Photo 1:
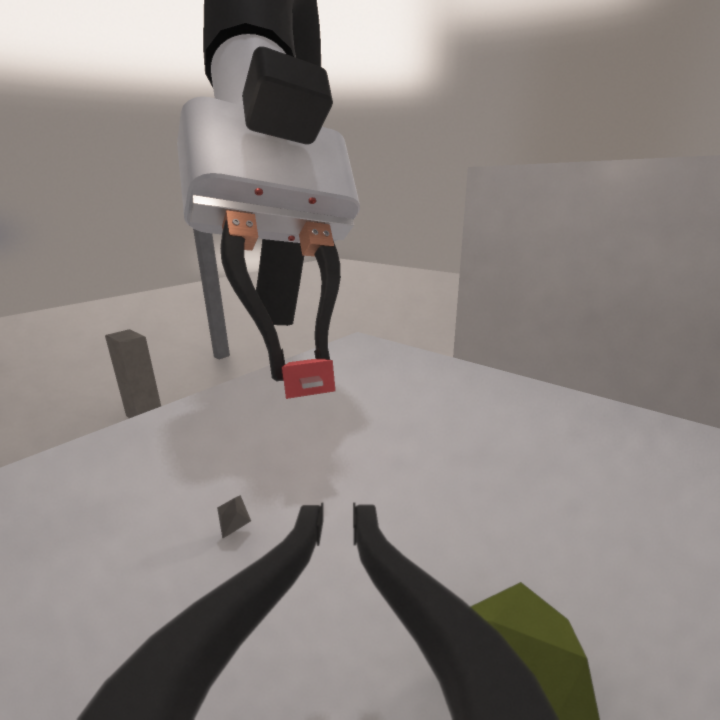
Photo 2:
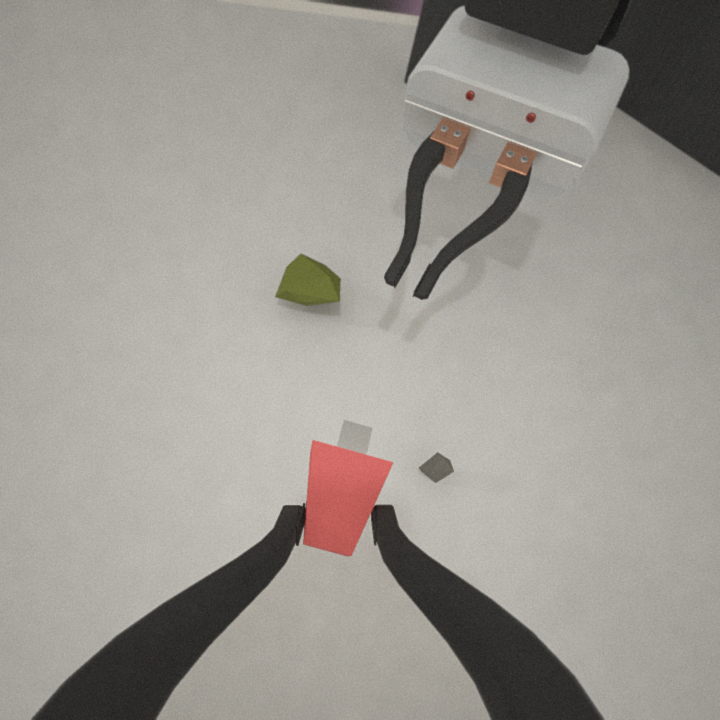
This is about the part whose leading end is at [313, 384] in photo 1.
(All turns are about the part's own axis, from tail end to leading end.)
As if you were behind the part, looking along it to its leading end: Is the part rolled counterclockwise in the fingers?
no

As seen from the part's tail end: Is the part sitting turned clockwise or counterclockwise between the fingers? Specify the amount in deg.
8° clockwise

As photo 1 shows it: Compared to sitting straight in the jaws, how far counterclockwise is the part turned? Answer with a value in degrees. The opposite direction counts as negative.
8

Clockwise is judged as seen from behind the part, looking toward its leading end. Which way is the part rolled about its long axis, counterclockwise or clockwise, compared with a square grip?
clockwise
